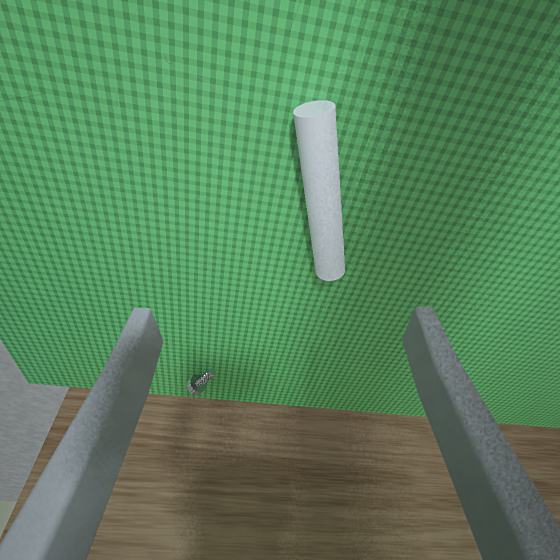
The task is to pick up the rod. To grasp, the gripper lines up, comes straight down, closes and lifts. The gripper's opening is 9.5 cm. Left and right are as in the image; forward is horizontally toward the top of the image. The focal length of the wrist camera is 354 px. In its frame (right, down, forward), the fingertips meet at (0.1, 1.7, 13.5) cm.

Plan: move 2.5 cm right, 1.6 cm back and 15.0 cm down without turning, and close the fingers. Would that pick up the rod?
Yes

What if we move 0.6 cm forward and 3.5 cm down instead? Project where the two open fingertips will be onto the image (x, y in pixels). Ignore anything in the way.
(174, 253) and (390, 252)

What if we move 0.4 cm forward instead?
(155, 319) and (410, 318)

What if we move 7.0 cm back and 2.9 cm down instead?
(199, 360) and (363, 360)
